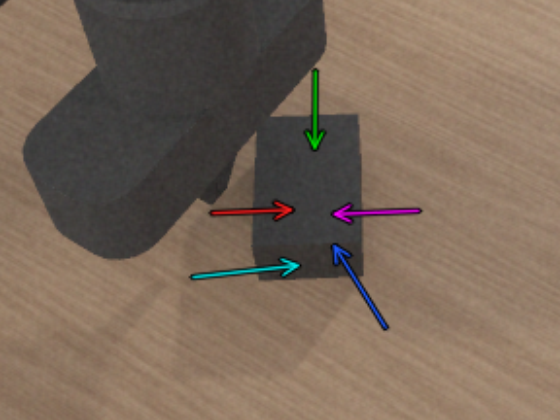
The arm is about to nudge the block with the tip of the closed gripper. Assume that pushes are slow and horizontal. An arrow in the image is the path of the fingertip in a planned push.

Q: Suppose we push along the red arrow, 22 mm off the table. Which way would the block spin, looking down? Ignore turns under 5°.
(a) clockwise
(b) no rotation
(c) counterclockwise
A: c

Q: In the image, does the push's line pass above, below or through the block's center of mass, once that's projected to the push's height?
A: Below it

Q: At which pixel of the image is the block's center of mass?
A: (309, 195)

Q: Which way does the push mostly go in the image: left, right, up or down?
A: right

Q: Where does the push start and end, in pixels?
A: From (212, 213) to (290, 209)
